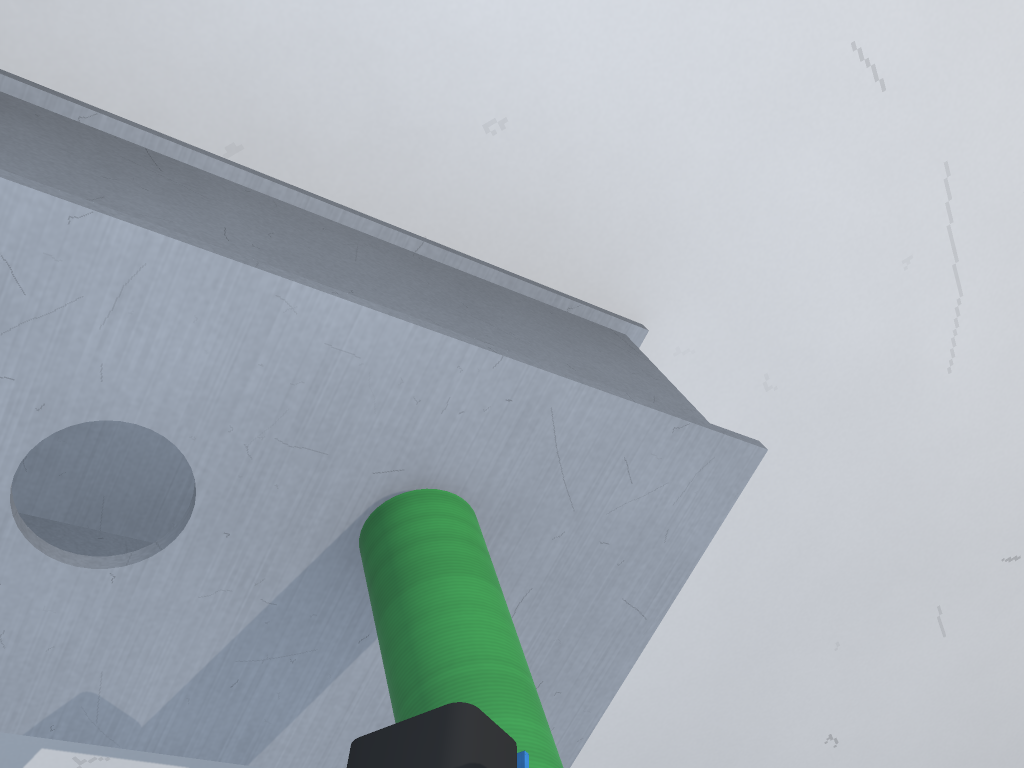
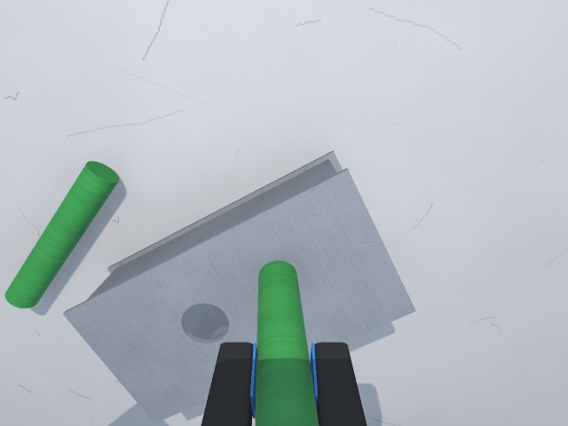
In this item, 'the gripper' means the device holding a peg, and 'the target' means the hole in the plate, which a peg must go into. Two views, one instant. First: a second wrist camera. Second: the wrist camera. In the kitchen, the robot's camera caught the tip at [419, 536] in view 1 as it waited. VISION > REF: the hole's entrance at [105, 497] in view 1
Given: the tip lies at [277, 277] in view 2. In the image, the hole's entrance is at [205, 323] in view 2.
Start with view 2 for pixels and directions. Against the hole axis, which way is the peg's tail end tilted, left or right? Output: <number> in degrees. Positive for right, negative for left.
4

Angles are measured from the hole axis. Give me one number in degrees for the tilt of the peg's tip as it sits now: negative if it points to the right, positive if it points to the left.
+4°

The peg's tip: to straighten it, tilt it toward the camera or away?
Away, by 5°.

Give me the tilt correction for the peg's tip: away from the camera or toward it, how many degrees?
Away from the camera, 5°

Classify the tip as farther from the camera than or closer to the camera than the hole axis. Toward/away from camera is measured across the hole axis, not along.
closer

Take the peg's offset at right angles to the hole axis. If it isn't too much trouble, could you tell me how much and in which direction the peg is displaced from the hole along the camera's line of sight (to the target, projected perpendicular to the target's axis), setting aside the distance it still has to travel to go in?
27 mm toward the camera
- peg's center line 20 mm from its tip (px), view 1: [453, 660]
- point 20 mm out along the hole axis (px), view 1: [104, 613]
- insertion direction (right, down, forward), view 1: [-0.31, -0.45, 0.84]
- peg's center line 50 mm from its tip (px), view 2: [284, 391]
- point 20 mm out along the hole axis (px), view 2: [193, 359]
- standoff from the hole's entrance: 1 mm
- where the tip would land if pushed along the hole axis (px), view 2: [277, 275]
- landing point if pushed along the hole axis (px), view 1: [417, 531]

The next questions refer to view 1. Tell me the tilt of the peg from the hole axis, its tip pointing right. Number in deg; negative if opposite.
4
